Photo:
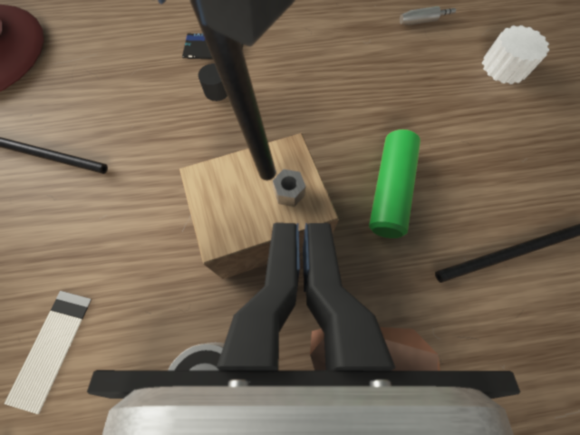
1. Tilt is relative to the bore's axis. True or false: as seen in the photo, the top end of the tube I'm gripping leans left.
True

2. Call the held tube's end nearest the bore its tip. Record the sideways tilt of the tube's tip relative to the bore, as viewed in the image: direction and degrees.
Right, 5°

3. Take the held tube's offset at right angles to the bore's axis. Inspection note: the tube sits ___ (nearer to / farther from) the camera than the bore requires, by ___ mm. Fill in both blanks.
Nearer to, 5 mm

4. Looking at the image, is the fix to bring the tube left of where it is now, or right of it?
The fix is to bring it right.

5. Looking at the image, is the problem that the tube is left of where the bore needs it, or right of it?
It's left of it.
